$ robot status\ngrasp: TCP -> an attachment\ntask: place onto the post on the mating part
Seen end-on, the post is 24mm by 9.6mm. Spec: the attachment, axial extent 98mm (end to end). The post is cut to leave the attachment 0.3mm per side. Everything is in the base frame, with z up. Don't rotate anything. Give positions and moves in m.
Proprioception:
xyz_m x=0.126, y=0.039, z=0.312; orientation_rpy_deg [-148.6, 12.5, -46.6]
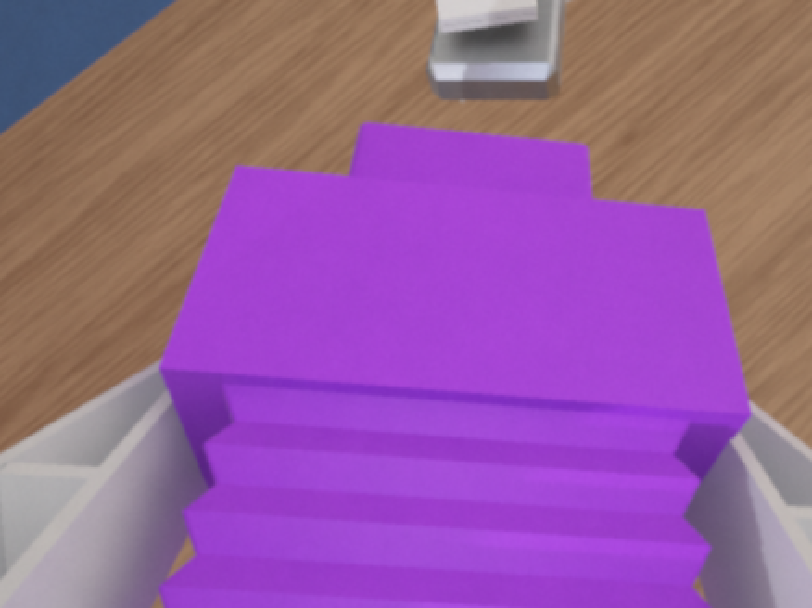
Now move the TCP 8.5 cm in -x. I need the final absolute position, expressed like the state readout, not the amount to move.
x=0.041, y=0.039, z=0.312
